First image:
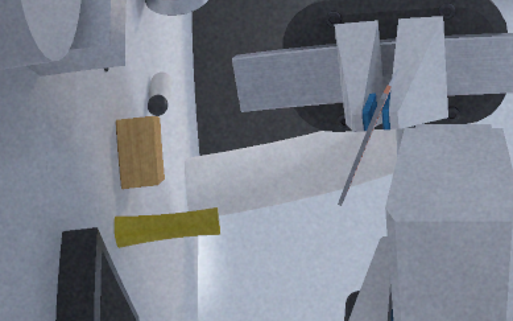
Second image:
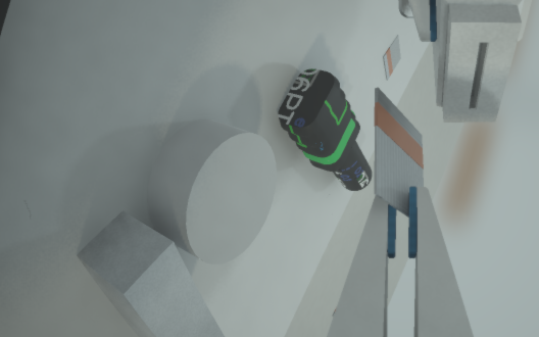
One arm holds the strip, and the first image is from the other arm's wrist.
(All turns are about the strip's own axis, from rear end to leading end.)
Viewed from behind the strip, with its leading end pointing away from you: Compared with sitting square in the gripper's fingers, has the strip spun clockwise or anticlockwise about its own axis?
anticlockwise
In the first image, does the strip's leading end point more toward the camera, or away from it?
toward
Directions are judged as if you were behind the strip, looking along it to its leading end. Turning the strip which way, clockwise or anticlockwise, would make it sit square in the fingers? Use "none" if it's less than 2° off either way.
clockwise
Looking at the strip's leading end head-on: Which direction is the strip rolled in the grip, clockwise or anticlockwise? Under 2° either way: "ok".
clockwise
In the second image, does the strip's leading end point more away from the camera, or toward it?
away
